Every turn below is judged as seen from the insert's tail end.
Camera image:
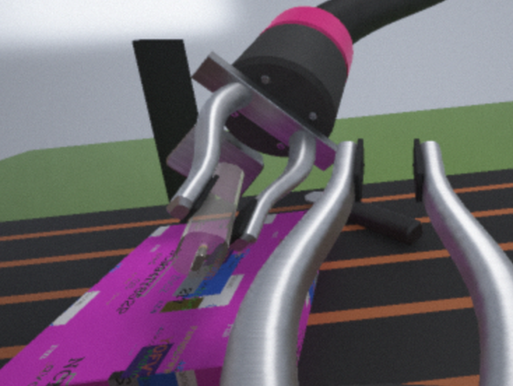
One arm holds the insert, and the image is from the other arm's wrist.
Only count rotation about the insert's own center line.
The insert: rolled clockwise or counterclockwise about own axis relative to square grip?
Clockwise
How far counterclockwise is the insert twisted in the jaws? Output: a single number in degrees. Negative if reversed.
-16
